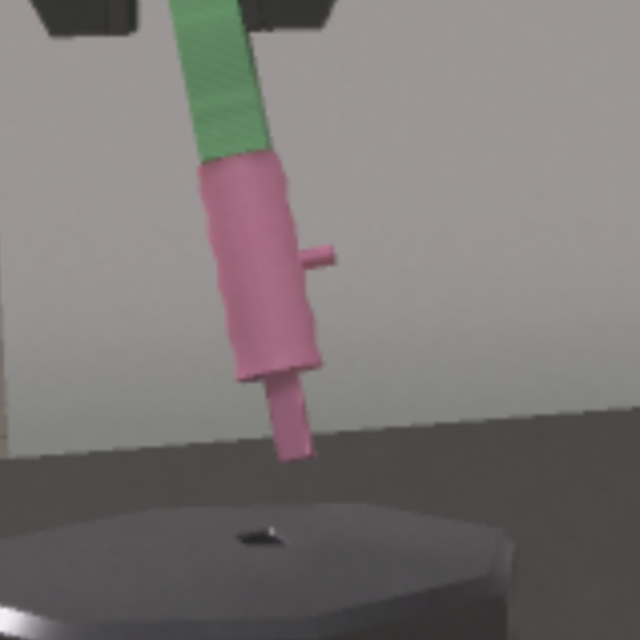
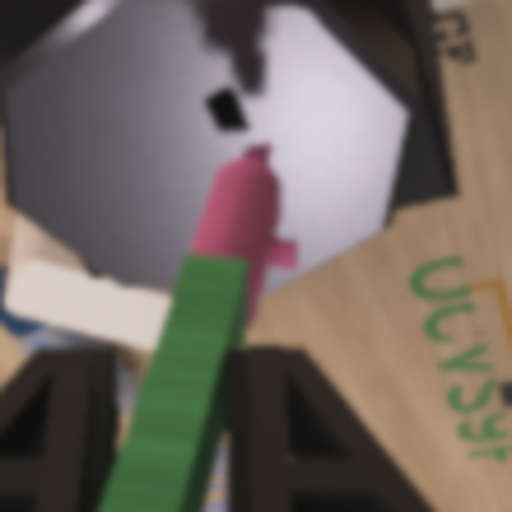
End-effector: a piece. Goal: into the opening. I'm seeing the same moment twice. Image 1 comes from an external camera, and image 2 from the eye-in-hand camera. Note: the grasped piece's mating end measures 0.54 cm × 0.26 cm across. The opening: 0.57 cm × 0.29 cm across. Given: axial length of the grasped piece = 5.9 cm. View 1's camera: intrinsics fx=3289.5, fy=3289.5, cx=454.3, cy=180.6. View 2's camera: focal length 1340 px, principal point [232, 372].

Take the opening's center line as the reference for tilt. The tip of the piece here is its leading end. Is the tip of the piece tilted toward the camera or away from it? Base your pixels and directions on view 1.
toward
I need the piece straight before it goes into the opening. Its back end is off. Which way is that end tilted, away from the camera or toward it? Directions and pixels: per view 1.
Away from the camera.
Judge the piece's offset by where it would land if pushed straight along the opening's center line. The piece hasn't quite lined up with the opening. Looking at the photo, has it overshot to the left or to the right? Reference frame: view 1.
It has overshot to the right.
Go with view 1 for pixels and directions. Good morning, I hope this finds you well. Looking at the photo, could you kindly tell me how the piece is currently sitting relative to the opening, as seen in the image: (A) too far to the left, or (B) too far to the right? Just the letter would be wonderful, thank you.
B
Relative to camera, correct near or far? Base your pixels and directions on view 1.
Far
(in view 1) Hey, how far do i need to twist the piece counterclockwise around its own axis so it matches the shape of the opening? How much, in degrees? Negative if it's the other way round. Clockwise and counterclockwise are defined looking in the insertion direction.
19
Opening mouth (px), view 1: [261, 538]
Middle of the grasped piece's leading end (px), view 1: [297, 459]
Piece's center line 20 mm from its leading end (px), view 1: [246, 200]
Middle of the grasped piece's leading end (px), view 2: [257, 165]
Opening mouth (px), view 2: [226, 112]
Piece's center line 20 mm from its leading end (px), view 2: [222, 283]
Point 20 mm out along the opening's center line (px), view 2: [224, 259]
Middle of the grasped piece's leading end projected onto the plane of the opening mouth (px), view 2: [257, 122]
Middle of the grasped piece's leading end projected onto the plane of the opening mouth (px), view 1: [301, 540]
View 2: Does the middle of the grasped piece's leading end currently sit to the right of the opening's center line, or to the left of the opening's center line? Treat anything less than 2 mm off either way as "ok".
Right
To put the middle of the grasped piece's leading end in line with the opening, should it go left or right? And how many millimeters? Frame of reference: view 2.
3.1 mm left
